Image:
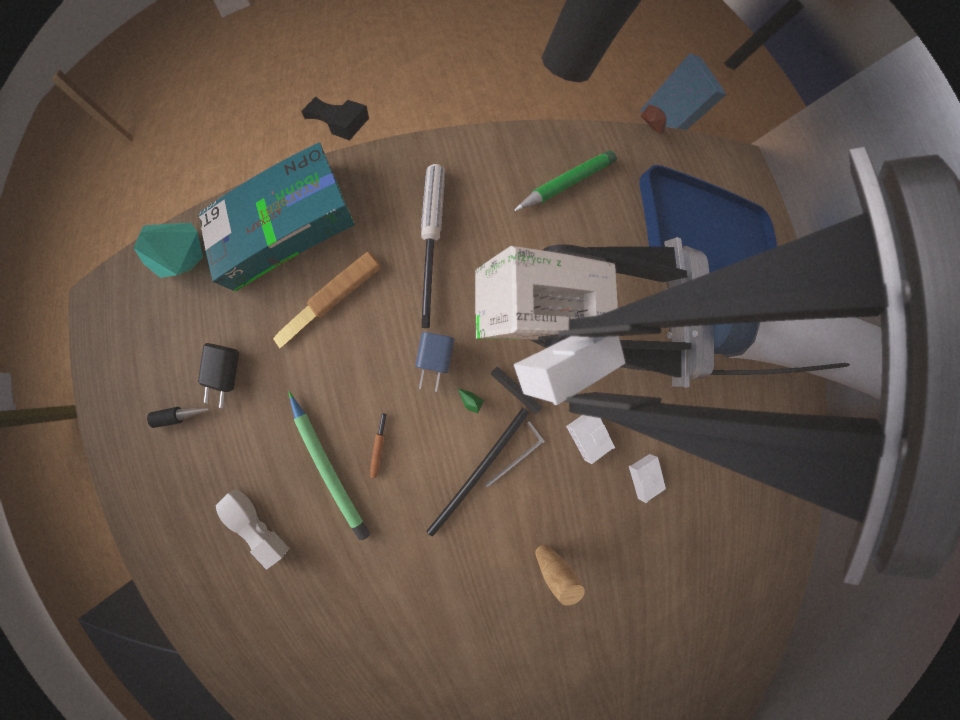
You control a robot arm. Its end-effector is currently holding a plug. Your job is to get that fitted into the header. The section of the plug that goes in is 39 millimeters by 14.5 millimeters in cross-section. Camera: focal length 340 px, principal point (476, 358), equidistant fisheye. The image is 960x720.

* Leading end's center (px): (552, 362)
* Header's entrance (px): (566, 302)
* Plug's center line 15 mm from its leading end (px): (571, 364)
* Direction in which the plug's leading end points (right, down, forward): [-0.38, -0.05, 0.92]
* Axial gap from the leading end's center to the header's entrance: 6.1 mm
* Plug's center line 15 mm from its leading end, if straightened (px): (570, 362)
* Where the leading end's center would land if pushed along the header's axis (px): (545, 361)
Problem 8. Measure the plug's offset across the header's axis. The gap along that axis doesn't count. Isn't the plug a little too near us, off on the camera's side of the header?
Yes
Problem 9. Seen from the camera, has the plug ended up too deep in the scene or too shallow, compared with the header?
Too shallow
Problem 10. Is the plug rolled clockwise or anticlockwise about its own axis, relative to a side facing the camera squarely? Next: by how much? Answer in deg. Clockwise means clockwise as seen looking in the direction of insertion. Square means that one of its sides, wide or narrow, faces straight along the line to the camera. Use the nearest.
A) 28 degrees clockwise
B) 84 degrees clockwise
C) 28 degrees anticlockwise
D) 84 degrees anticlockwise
C
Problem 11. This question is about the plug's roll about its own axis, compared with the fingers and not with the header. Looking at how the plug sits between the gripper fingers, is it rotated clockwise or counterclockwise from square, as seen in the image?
Counterclockwise
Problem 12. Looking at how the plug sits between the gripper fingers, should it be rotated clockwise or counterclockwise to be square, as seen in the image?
Clockwise
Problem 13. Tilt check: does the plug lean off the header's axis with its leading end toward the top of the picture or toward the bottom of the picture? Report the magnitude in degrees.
3 degrees up
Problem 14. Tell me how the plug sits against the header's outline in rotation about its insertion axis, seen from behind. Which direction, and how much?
Counterclockwise, 22 degrees
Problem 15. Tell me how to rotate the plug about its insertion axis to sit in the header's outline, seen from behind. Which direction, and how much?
Clockwise, 22 degrees
